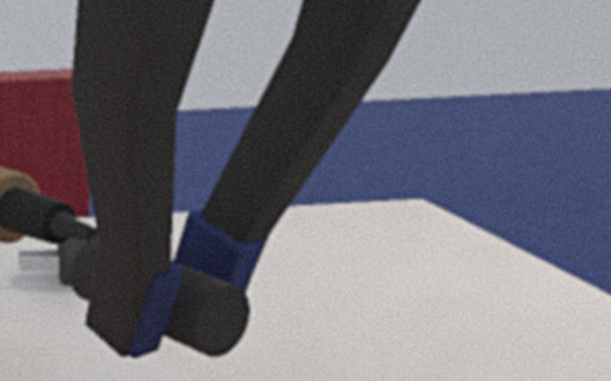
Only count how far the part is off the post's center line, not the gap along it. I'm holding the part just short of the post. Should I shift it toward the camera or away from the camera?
I should shift it toward the camera.

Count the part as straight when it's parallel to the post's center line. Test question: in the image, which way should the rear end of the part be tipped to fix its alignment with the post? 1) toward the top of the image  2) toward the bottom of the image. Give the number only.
1

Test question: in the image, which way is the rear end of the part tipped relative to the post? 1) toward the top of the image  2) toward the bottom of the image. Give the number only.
2

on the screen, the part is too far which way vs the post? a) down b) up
a

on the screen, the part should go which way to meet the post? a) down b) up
b
